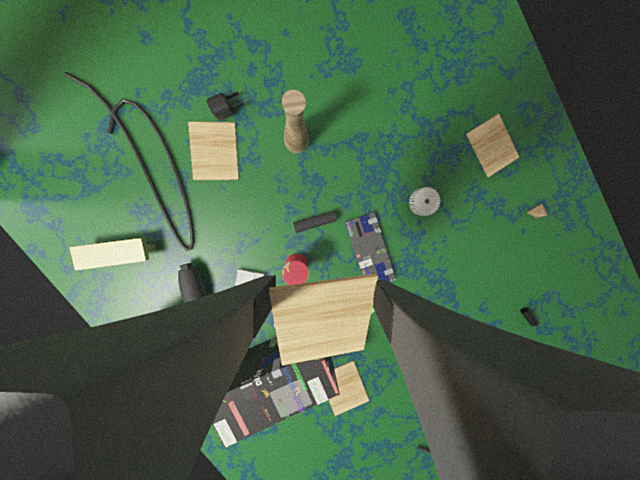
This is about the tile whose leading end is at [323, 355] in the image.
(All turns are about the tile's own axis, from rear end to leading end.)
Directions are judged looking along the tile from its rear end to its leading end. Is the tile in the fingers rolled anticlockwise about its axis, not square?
yes

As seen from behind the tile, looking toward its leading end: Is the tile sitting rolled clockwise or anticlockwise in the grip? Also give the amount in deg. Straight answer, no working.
13° anticlockwise

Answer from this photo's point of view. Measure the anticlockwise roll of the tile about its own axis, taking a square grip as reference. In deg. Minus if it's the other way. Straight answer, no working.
+13
